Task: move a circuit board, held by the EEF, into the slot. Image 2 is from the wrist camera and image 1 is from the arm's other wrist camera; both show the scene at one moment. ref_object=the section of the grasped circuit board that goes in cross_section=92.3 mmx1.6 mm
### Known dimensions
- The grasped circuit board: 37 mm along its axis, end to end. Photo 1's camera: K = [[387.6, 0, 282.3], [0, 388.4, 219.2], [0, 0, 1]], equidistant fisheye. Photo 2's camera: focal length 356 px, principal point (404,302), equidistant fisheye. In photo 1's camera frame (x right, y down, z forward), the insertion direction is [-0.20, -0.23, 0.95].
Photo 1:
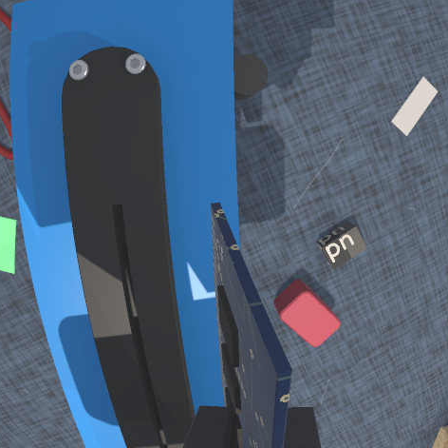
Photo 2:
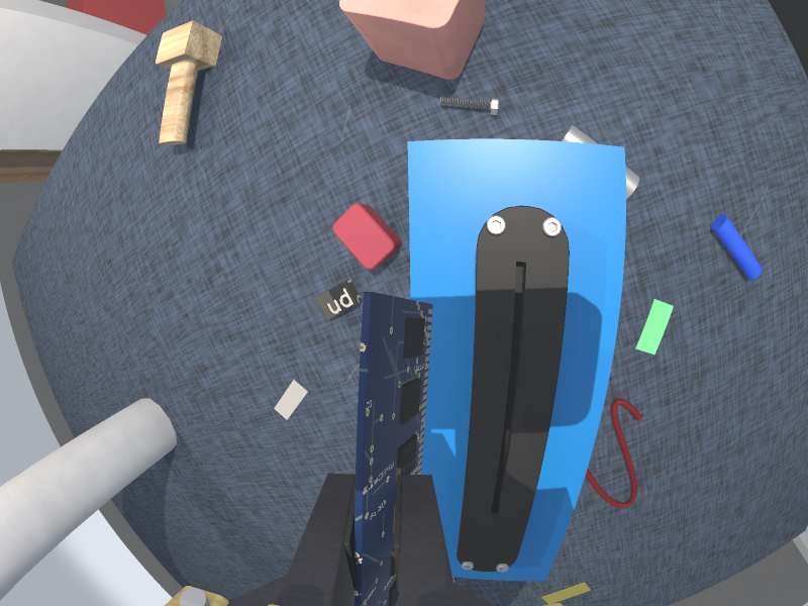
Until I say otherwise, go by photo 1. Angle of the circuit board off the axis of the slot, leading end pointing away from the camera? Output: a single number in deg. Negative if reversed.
-14.5
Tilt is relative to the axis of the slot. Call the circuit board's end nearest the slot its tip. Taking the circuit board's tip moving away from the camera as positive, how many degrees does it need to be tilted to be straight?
14.5°
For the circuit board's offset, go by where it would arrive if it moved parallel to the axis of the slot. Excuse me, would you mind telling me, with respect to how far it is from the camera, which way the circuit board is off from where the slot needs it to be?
Too near the camera
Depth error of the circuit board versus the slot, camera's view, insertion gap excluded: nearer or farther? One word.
nearer
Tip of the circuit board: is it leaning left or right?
Left.
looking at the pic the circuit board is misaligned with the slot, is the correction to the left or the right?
to the left
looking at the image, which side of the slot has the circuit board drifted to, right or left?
right
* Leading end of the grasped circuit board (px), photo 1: (224,373)
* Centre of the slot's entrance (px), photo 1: (141,356)
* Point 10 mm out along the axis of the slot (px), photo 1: (137,375)
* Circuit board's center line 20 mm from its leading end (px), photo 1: (245,442)
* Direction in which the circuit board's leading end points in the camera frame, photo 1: [-0.32, -0.47, 0.82]
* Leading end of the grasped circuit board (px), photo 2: (418,471)
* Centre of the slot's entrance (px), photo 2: (510,411)
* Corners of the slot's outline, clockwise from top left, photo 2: (515,265), (526,266), (498,511), (491,511)
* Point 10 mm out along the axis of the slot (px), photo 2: (511,429)
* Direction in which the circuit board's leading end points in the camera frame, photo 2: [0.34, 0.06, 0.94]
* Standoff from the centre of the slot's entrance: 23 mm
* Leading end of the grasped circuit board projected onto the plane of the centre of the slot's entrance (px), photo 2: (431,427)
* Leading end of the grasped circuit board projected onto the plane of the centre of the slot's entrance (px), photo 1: (219,328)
